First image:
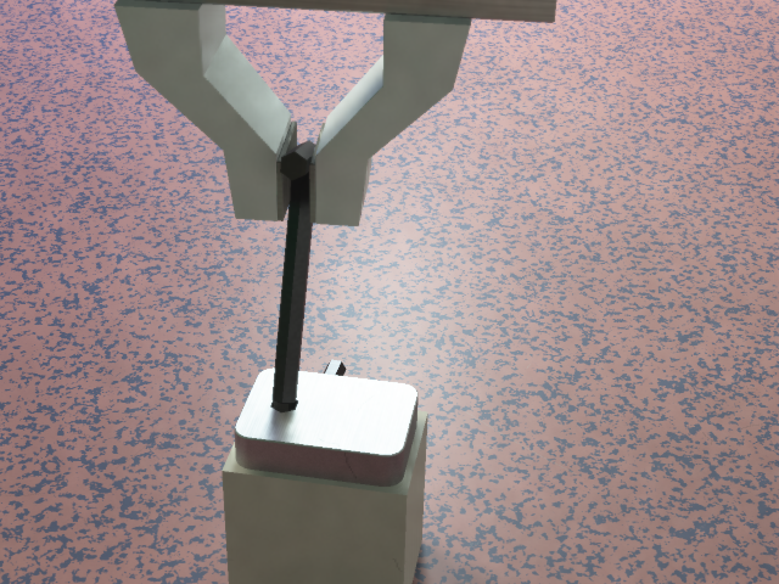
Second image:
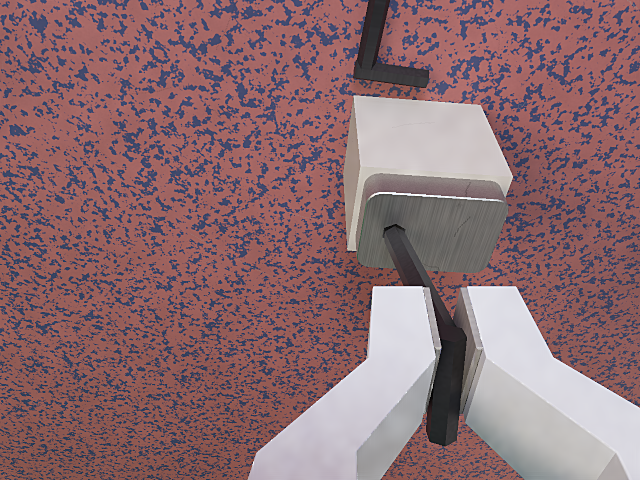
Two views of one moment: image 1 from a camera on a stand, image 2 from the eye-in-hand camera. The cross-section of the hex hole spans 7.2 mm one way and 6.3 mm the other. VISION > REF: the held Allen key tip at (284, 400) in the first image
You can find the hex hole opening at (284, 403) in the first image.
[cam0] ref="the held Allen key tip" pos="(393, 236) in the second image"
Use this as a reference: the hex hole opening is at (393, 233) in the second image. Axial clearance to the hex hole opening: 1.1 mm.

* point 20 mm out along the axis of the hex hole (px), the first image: (282, 335)
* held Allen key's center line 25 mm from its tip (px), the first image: (293, 300)
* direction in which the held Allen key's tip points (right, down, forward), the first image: [-0.10, 0.97, 0.22]
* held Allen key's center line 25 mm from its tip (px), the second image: (411, 272)
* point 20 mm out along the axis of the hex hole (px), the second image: (401, 282)
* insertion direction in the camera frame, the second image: [0.00, -0.66, 0.75]
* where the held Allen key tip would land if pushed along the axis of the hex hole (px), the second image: (393, 233)
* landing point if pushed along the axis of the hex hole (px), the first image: (284, 404)
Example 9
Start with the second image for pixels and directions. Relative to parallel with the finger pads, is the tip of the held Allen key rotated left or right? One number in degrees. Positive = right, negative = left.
-3.0
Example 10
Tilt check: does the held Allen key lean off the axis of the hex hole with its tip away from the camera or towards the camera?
away
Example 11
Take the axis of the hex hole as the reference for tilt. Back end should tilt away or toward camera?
away
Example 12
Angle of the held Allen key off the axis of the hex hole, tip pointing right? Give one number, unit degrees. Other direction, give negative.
-6.8
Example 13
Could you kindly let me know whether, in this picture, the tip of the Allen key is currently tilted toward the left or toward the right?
The tip is tilted toward the left.
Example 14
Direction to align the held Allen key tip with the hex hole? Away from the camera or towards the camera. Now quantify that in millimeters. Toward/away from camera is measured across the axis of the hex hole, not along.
0.1 mm towards
